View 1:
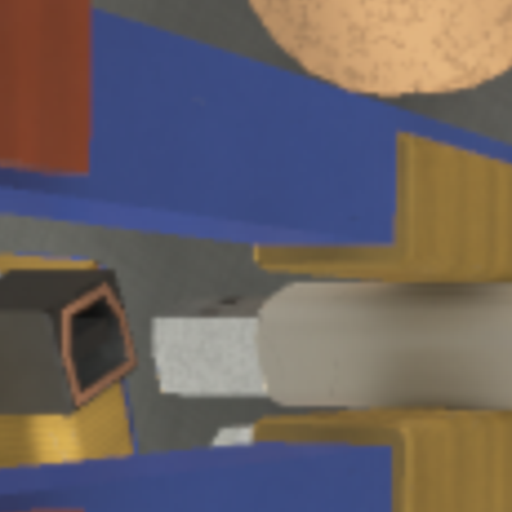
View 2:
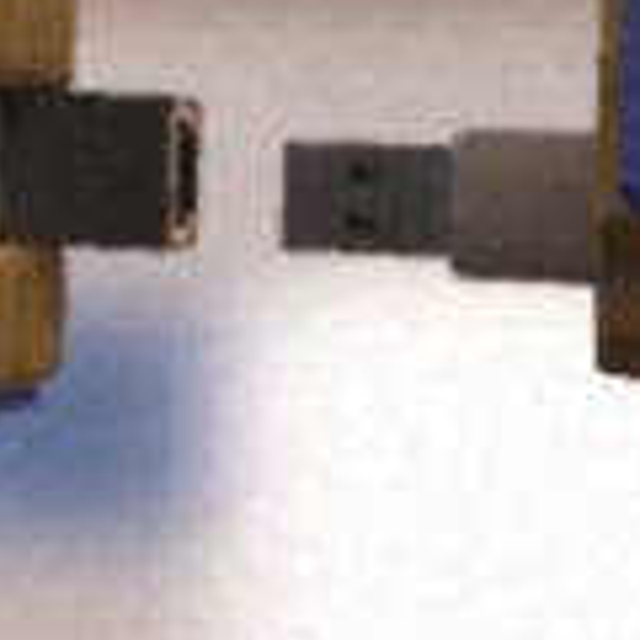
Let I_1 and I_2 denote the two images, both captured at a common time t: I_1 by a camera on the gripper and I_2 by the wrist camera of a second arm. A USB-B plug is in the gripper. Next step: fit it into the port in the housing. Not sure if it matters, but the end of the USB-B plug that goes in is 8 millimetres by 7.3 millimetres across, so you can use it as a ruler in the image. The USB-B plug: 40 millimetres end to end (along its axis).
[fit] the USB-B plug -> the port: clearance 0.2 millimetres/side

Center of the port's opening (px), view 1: (95, 341)
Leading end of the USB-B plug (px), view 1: (176, 342)
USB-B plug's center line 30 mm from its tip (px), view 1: (462, 345)
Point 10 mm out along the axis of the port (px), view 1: (184, 342)
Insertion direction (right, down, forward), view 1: [-0.94, 0.00, 0.33]
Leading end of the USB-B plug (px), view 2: (289, 197)
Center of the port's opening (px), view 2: (186, 173)
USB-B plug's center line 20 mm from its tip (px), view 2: (570, 208)
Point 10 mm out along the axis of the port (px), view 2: (319, 179)
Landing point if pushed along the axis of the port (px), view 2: (183, 193)
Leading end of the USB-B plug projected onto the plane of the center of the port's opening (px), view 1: (106, 342)
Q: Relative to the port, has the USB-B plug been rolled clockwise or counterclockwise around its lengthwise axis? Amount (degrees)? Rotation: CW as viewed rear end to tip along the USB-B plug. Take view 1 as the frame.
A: Clockwise, 2.3 deg
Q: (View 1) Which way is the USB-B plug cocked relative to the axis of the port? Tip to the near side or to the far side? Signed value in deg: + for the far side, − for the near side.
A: 0.0
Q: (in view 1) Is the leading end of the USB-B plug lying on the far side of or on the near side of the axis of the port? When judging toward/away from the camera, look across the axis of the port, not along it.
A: Far side
